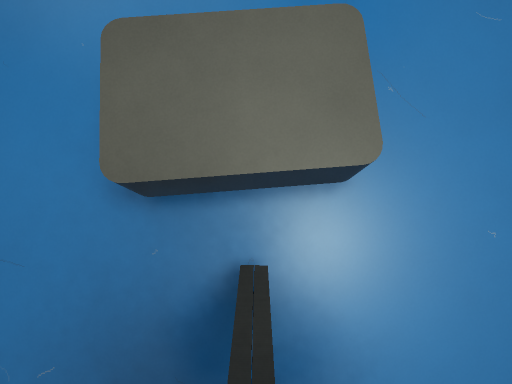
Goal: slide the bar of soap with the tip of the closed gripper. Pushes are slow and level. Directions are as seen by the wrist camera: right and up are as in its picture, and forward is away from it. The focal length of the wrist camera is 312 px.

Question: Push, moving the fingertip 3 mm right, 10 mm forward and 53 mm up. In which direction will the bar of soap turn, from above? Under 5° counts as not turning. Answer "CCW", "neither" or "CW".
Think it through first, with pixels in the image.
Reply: The push goes from [253, 291] to [261, 145].
In the image, it goes mostly up.
The center of mass is at [239, 106]. Projected to the push's height, it's at [240, 114].
The push's line passes right of the center of mass.
Pushing up, right of the center of mass, turns it counterclockwise.
Answer: CCW
